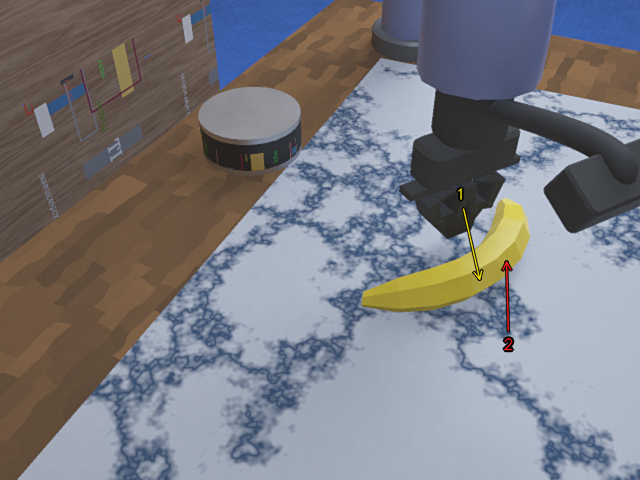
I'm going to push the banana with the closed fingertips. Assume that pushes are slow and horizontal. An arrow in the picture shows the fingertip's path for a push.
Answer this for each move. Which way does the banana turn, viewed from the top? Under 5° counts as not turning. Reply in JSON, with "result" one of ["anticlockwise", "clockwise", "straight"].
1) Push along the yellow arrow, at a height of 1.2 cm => {"result": "clockwise"}
